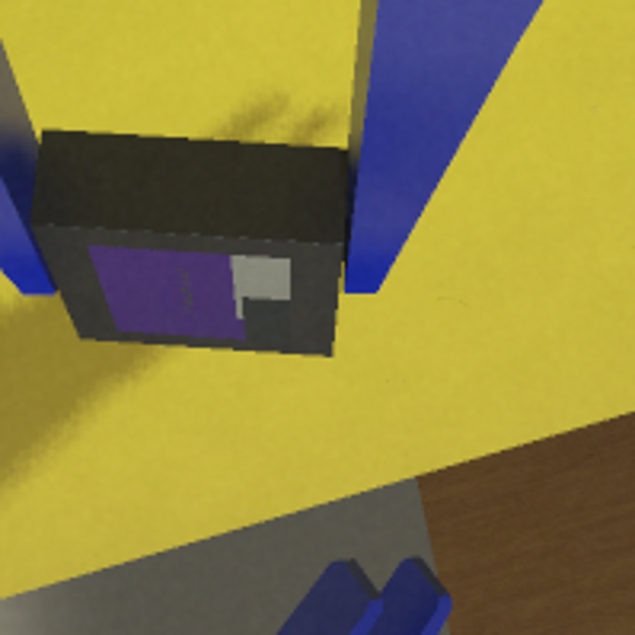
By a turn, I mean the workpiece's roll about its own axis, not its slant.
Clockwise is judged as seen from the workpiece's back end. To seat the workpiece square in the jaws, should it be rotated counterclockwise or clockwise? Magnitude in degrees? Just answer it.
Counterclockwise, 4.3°
